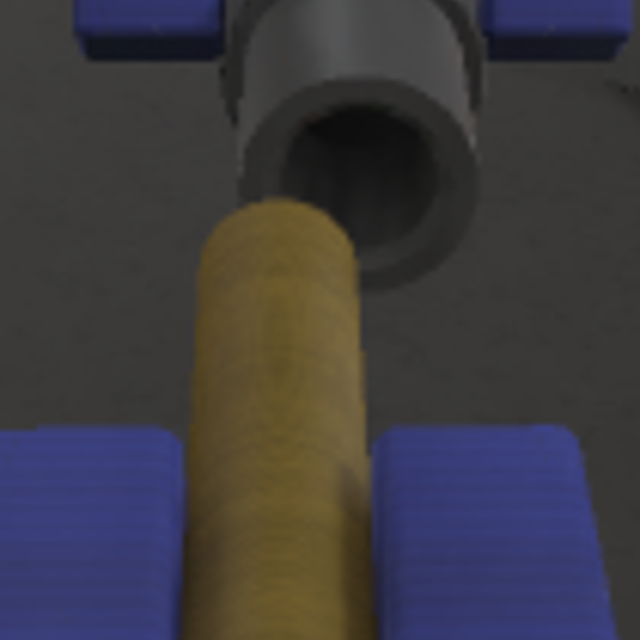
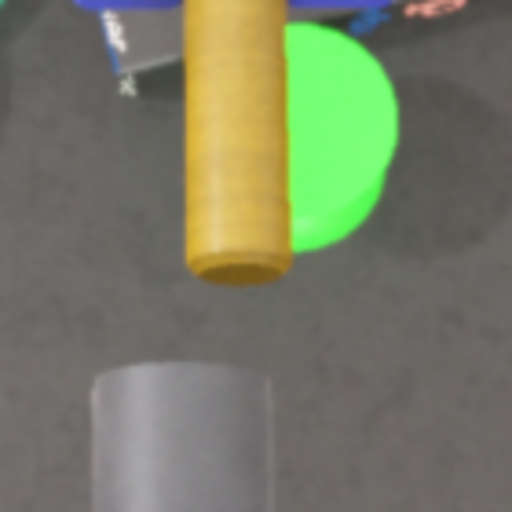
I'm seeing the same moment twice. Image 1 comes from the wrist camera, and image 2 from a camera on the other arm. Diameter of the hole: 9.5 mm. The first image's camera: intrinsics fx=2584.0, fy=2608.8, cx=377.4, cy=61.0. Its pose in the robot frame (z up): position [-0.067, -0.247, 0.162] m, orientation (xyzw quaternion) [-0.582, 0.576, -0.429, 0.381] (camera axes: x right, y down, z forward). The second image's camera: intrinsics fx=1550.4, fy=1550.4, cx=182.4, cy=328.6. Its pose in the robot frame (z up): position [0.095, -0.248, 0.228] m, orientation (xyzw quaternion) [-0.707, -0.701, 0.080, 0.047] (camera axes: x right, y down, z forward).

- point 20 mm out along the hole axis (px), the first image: [367, 357]
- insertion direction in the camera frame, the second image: [0.00, 0.97, -0.24]
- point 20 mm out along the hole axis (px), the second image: [182, 152]
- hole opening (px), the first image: [359, 186]

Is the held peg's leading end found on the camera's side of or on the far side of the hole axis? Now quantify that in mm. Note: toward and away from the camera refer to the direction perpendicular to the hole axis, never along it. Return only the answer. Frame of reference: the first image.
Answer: 0 mm
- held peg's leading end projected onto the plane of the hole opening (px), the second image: [241, 382]
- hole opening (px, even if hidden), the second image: [182, 382]
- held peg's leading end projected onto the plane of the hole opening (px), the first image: [278, 189]

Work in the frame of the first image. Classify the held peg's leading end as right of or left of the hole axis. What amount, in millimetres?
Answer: 5 mm left

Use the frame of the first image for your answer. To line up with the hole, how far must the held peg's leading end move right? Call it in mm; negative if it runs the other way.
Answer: 5
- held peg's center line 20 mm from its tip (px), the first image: [278, 454]
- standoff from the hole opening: 9 mm
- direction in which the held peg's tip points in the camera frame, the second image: [0.01, 0.97, -0.24]
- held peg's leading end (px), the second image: [240, 275]
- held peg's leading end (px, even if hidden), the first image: [277, 263]
